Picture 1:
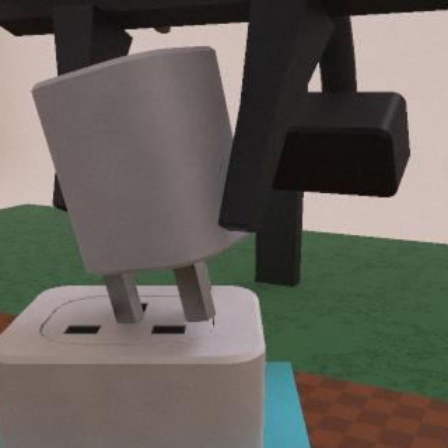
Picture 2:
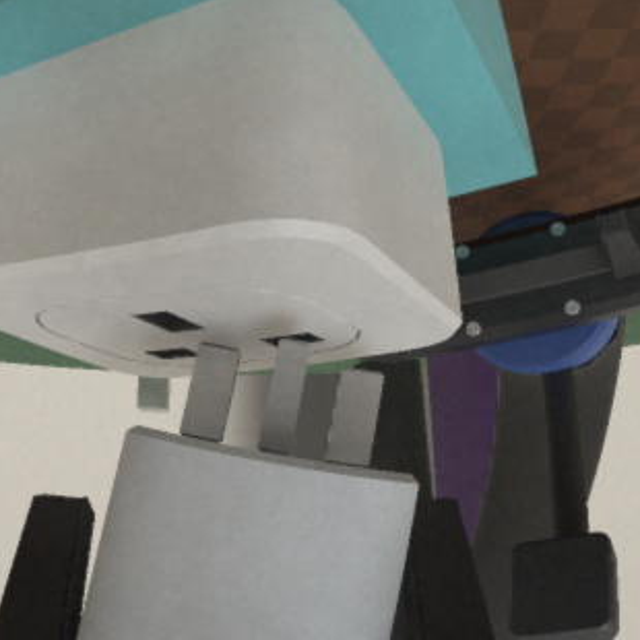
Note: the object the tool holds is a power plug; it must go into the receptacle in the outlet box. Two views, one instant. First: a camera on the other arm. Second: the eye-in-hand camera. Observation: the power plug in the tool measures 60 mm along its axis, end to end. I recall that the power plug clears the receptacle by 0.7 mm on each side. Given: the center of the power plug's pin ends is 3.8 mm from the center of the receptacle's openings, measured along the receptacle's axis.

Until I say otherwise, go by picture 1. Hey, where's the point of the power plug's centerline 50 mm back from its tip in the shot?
(134, 110)
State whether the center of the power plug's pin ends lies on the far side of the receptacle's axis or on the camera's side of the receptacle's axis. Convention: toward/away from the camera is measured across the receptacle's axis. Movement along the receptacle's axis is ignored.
camera's side
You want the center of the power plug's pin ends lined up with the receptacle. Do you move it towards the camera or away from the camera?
away
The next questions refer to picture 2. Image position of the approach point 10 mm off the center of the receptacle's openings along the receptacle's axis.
(196, 399)
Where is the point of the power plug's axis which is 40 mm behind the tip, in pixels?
(237, 621)
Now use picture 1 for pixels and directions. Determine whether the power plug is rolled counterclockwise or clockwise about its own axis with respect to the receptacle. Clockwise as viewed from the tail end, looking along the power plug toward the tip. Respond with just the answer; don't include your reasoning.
clockwise
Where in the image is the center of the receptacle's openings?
(131, 317)
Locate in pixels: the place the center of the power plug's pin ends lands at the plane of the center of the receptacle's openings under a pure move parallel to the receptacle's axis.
(185, 320)
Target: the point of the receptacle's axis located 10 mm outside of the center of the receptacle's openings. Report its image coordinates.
(129, 281)
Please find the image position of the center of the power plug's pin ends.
(184, 306)
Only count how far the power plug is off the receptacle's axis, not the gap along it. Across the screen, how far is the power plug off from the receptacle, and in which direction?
14.3 mm to the right
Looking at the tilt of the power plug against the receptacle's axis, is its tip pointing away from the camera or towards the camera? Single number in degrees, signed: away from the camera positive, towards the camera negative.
-2
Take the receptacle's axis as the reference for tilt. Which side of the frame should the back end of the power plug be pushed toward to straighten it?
Right
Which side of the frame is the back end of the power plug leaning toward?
Left
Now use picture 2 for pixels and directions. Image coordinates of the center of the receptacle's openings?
(198, 334)
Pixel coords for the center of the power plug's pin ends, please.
(293, 351)
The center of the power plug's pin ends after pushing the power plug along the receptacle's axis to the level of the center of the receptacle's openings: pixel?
(292, 326)
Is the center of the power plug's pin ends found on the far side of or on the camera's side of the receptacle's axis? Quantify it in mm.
camera's side, 5.5 mm
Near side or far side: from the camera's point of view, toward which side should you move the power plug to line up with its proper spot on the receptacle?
Far side
